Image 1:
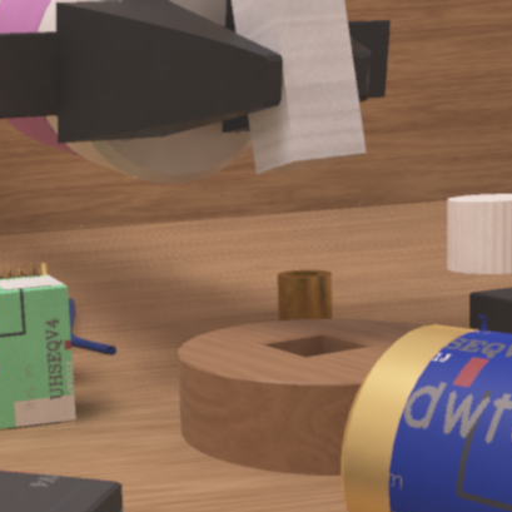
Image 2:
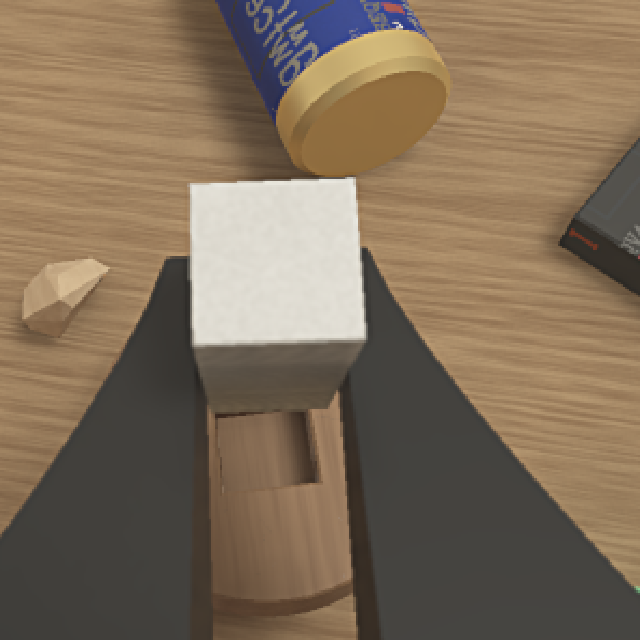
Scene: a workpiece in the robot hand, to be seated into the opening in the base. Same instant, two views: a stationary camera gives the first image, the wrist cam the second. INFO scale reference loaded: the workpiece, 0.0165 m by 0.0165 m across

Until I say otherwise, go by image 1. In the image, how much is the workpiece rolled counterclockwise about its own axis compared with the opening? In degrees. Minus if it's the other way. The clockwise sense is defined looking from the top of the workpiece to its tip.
-5

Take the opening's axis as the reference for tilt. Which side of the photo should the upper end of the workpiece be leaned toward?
The right.

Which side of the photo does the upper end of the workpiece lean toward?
The left.

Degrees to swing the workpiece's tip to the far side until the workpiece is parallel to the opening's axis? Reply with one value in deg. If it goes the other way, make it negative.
8

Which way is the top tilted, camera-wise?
Away from the camera.

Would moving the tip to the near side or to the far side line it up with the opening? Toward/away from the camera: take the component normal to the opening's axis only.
Far side

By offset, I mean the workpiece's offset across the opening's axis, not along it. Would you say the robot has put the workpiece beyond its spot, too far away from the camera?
No
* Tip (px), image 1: [309, 164]
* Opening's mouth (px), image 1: [314, 344]
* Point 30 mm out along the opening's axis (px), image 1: [311, 208]
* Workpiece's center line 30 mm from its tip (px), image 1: [290, 25]
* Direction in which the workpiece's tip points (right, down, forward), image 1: [0.14, 0.99, 0.00]
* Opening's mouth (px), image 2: [265, 440]
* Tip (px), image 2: [266, 354]
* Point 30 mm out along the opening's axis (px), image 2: [262, 381]
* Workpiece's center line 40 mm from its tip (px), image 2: [273, 275]
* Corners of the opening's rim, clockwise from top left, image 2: [212, 401], [305, 390], [319, 481], [222, 492]
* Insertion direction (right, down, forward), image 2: [0.06, 0.43, 0.90]
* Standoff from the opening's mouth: 39.5 mm
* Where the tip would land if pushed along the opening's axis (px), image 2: [268, 436]
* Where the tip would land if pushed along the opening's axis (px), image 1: [313, 344]

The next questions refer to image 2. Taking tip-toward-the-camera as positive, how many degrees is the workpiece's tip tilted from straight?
-11 degrees

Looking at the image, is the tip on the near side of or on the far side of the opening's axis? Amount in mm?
Far side, 0.6 mm

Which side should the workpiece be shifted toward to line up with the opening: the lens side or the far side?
the lens side
